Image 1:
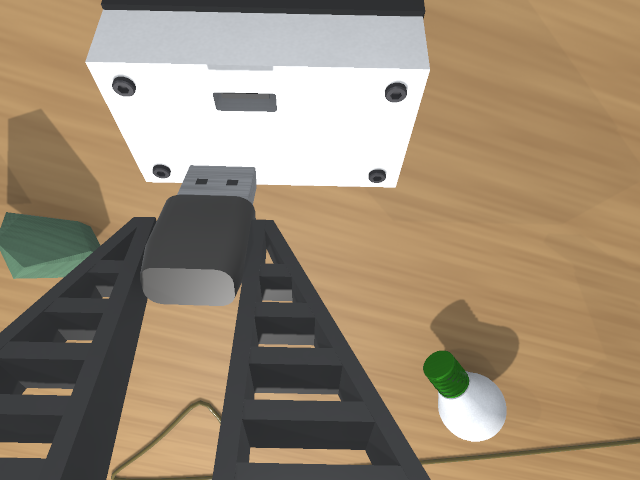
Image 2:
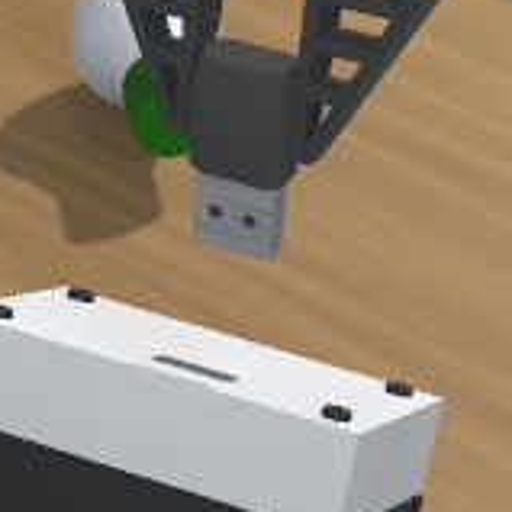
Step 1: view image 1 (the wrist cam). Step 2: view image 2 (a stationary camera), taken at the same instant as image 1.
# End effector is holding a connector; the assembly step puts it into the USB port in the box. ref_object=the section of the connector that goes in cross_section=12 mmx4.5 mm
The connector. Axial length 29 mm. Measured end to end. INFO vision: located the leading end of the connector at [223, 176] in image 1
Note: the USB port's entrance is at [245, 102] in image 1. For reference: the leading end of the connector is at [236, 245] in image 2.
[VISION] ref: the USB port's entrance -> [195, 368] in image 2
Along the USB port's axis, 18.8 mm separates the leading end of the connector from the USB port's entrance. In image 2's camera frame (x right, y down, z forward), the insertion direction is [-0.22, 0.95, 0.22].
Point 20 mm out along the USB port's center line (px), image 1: [236, 183]
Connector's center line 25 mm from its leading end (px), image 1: [194, 267]
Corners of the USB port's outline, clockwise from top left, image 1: [212, 92], [275, 93], [277, 111], [216, 110]
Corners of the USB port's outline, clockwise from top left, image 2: [147, 358], [162, 354], [242, 378], [228, 382]
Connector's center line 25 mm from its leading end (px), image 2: [248, 84]
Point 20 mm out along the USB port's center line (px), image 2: [224, 232]
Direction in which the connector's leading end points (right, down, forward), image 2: [-0.08, 0.82, 0.57]
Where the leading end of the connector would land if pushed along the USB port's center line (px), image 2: [208, 373]
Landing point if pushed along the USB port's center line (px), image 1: [233, 100]
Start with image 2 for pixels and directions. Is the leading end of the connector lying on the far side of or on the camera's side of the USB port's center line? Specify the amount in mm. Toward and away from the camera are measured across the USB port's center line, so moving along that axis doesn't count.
Camera's side, 1 mm
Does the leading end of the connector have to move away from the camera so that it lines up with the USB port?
Yes
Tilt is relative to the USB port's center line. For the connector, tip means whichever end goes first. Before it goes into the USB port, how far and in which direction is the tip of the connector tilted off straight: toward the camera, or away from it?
22° away from the camera
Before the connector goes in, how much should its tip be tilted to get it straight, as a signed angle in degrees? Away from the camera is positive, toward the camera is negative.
-22°
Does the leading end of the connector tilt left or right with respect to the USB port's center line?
Right
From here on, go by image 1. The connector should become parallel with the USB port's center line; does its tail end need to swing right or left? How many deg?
Right, 5°
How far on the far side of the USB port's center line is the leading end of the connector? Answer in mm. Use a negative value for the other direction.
0
